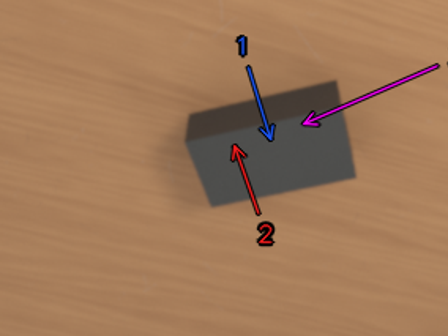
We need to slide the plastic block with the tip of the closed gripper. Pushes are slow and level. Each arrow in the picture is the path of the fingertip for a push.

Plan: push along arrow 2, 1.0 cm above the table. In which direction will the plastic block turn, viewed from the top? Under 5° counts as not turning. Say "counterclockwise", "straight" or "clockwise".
clockwise
